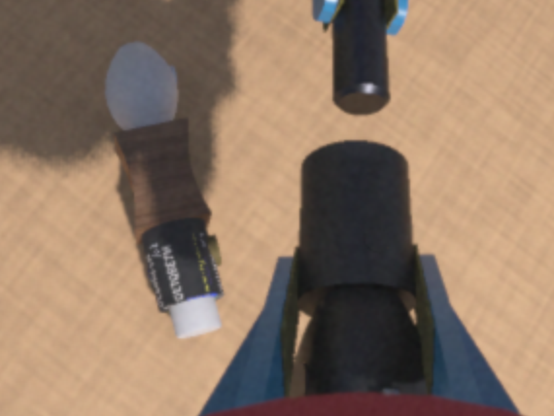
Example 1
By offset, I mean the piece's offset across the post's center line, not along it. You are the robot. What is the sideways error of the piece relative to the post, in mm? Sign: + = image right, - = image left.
-2.1 mm
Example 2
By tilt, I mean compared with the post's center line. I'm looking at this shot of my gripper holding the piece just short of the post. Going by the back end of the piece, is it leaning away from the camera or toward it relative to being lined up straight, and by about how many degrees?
Toward the camera, 5°
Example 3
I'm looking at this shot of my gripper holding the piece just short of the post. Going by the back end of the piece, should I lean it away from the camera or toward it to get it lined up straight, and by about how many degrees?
Away from the camera, 5°
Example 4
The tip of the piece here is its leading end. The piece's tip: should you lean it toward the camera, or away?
toward
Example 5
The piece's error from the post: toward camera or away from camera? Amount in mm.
Toward camera, 6.5 mm.
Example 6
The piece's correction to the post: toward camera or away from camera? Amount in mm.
Away from camera, 6.5 mm.
